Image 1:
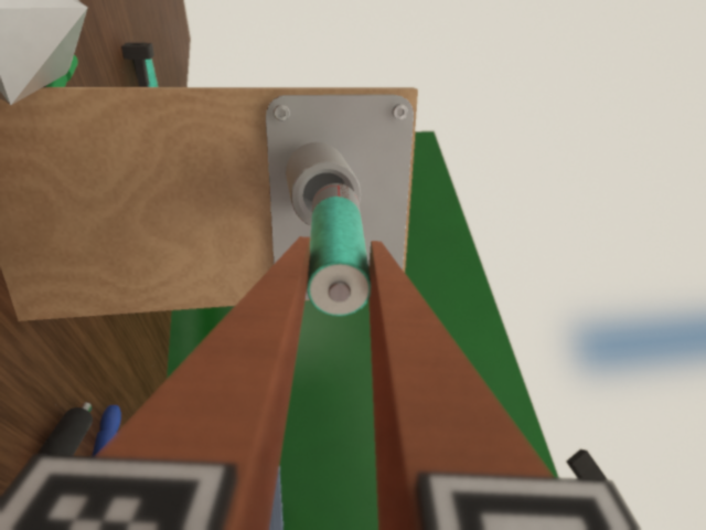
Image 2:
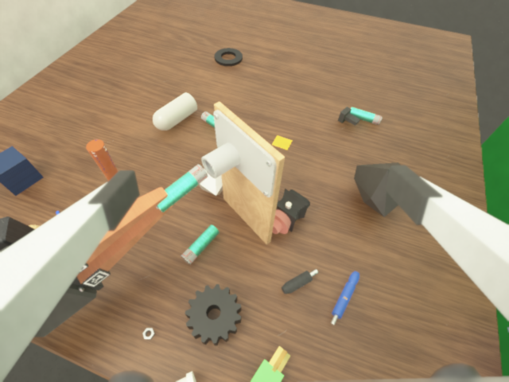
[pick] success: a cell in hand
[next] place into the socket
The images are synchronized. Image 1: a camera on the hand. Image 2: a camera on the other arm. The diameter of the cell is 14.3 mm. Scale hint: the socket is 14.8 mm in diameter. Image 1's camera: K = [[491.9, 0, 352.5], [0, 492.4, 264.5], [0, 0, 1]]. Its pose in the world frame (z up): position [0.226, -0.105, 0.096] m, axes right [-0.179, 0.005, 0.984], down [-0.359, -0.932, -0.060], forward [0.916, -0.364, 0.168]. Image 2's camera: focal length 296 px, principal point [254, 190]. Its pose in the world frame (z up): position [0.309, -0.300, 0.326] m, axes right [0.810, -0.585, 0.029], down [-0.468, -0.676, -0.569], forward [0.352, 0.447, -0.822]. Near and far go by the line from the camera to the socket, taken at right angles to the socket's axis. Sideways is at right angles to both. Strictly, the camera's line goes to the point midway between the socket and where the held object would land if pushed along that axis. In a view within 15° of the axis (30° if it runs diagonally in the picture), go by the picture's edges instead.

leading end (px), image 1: [335, 205]
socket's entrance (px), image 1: [326, 196]
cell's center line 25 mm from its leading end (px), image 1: [337, 240]
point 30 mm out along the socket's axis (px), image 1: [341, 231]
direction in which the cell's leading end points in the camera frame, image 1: [-0.05, -0.48, 0.87]
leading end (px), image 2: [203, 170]
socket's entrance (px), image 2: [208, 168]
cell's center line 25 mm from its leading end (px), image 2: [180, 187]
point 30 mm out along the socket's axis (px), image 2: [180, 185]
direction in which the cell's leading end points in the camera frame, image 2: [0.72, -0.62, 0.30]
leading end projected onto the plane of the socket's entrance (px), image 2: [208, 167]
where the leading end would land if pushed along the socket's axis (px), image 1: [332, 198]
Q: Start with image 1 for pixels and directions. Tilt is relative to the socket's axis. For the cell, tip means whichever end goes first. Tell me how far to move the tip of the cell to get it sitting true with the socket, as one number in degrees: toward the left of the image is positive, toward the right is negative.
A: 8°
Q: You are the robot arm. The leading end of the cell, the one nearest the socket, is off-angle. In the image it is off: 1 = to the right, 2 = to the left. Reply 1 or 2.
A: 1
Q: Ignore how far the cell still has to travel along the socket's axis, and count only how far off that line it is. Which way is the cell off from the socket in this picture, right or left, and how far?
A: Right, 1.6 mm
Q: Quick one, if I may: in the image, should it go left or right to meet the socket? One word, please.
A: left
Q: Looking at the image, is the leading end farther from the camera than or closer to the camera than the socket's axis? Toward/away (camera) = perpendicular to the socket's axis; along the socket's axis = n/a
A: farther
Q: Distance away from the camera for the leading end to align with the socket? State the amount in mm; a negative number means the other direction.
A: -1.5
